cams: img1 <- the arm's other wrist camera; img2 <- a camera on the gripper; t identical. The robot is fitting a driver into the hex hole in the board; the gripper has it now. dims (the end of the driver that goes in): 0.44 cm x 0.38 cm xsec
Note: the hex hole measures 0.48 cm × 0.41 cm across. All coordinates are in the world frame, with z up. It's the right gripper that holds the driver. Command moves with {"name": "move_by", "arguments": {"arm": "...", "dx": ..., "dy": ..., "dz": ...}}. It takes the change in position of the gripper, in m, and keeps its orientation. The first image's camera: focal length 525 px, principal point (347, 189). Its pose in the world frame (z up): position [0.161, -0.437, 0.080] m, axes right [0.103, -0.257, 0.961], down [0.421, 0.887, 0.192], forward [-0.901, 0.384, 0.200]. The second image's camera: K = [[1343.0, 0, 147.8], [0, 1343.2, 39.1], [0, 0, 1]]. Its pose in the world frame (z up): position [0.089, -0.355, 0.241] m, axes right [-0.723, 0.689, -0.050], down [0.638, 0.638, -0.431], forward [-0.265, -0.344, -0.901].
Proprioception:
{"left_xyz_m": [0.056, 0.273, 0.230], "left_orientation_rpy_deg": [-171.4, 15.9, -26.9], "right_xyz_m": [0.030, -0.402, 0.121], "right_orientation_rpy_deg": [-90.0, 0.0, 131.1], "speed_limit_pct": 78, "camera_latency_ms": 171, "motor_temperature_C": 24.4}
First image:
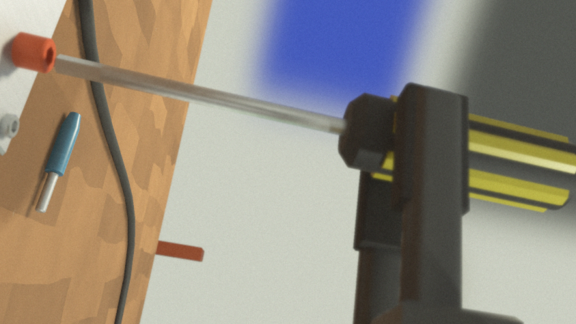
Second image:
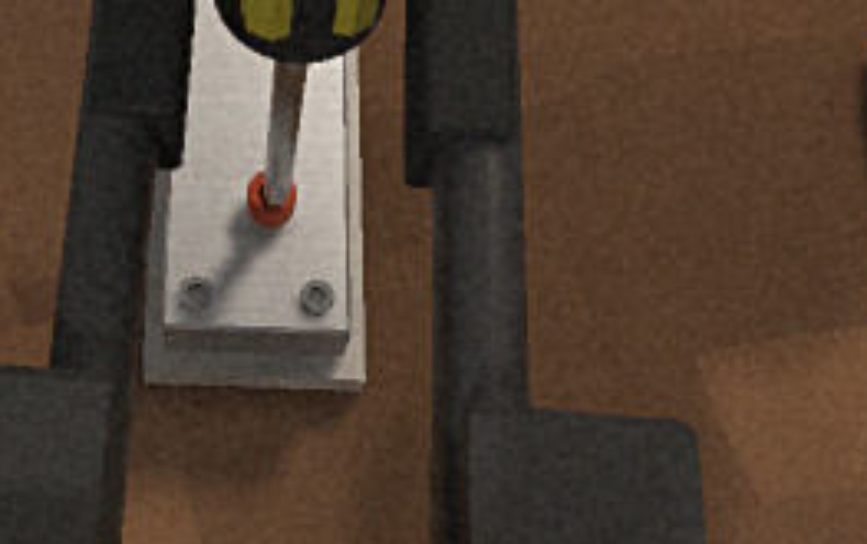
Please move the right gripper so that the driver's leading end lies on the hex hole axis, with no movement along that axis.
{"name": "move_by", "arguments": {"arm": "right", "dx": 0.000, "dy": -0.001, "dz": 0.000}}
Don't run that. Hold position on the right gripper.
{"name": "move_by", "arguments": {"arm": "right", "dx": 0.000, "dy": 0.000, "dz": 0.000}}
